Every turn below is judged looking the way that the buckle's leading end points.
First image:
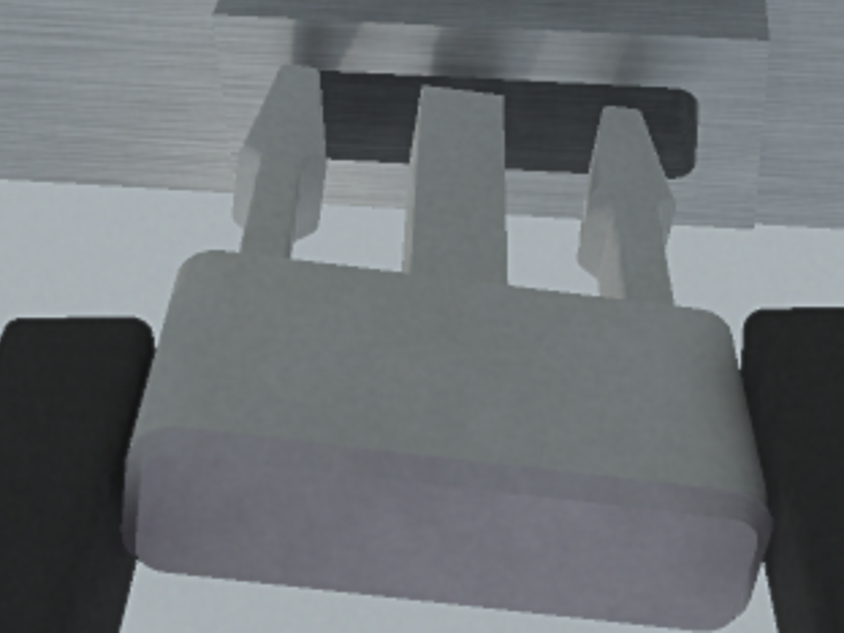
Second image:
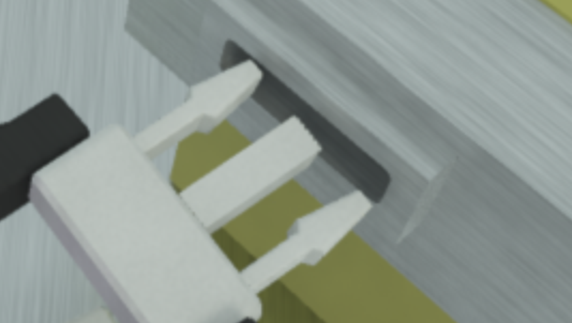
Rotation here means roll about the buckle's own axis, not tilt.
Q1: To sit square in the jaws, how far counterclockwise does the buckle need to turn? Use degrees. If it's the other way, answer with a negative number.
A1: +10
